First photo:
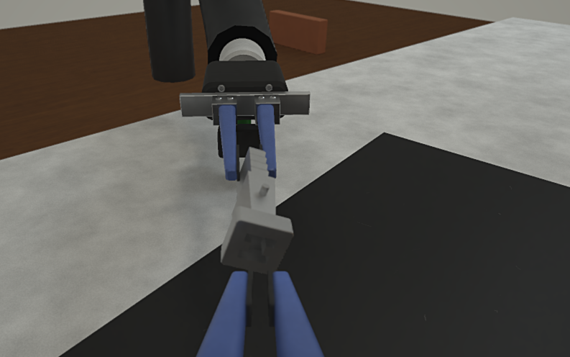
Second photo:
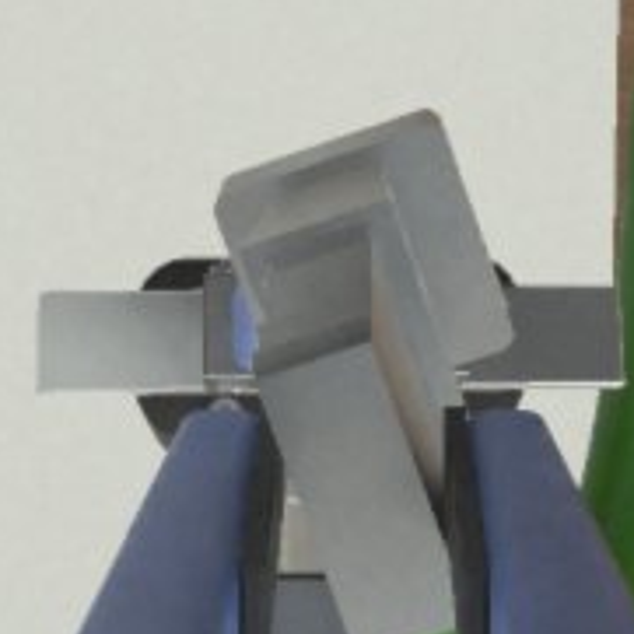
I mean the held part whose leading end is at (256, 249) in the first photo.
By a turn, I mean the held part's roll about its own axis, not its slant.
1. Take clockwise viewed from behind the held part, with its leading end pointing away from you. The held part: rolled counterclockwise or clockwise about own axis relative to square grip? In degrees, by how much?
counterclockwise, 19.2°

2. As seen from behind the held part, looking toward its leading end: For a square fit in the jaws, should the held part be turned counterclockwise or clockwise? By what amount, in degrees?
clockwise, 19.2°
